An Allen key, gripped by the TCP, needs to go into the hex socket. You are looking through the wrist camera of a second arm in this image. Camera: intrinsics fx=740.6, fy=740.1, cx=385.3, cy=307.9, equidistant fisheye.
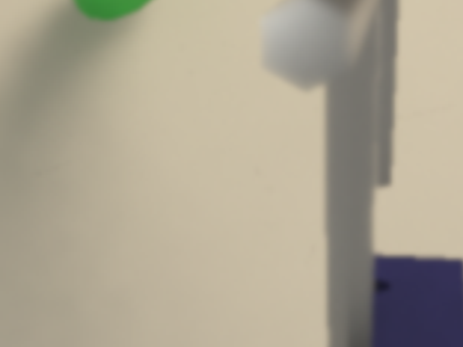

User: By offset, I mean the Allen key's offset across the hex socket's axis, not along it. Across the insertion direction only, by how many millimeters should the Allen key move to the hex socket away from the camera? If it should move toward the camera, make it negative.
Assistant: +3.1 mm
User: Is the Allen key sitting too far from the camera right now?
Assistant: No
